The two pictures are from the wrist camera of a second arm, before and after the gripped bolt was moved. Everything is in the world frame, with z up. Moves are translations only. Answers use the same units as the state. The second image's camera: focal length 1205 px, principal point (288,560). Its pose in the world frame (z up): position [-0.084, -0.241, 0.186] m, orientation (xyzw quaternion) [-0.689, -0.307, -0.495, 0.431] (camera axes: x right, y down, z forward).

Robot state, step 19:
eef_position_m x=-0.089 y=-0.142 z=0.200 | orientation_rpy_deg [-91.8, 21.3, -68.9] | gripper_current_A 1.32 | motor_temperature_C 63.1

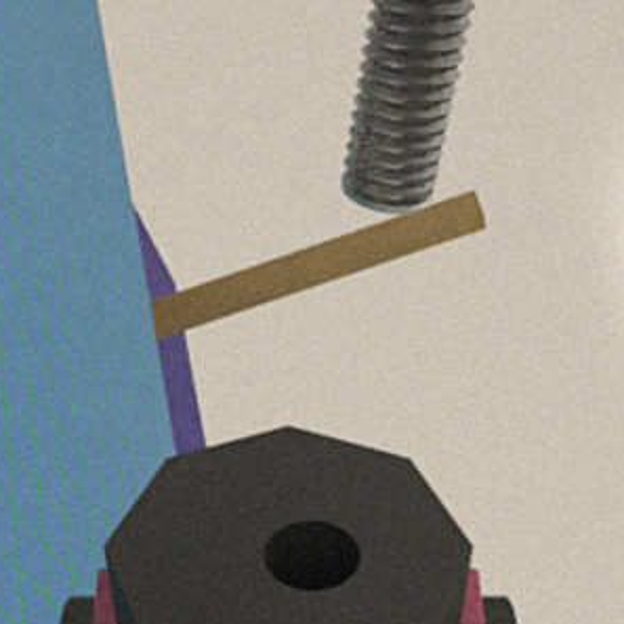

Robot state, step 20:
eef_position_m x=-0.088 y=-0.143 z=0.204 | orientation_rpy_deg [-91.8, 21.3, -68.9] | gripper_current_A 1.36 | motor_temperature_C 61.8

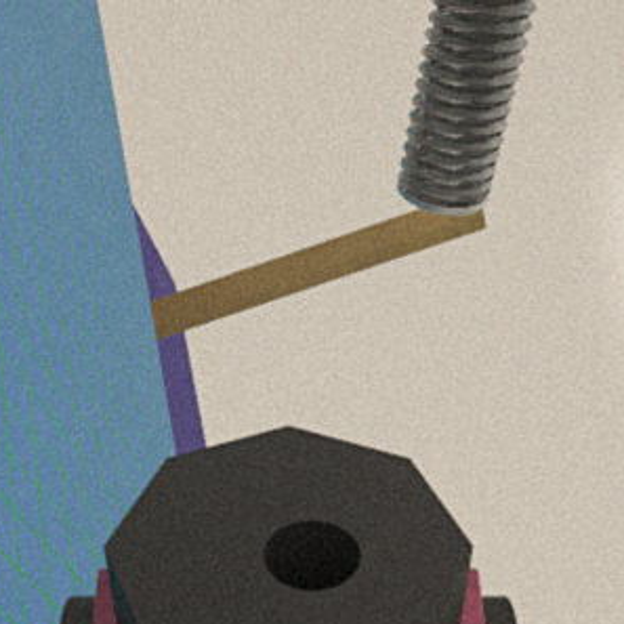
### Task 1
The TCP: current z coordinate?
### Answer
0.204

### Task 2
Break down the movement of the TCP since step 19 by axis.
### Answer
x=0.001 y=-0.001 z=0.004

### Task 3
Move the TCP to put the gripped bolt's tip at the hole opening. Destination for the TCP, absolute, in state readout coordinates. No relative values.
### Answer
x=-0.065 y=-0.154 z=0.185
